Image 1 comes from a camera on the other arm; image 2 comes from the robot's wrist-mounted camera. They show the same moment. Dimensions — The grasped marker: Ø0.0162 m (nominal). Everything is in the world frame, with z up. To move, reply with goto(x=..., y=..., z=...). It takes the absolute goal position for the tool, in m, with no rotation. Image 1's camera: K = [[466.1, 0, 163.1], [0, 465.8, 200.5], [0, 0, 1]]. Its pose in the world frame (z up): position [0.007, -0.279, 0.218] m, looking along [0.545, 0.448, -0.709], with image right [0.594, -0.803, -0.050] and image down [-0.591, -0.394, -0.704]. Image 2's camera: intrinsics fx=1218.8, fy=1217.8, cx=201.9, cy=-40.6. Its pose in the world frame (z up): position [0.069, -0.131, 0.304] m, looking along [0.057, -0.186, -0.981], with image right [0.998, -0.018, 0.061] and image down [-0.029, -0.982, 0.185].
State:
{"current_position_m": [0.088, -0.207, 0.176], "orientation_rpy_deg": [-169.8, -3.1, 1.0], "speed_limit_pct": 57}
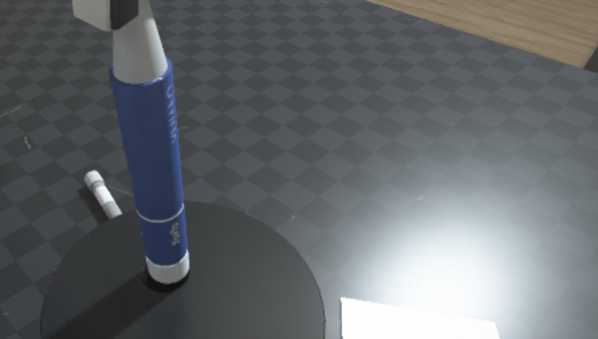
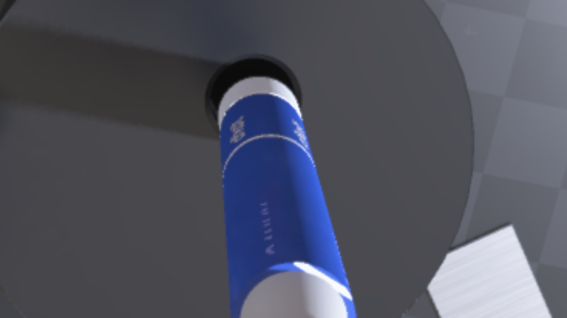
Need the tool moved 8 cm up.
goto(x=0.088, y=-0.207, z=0.256)
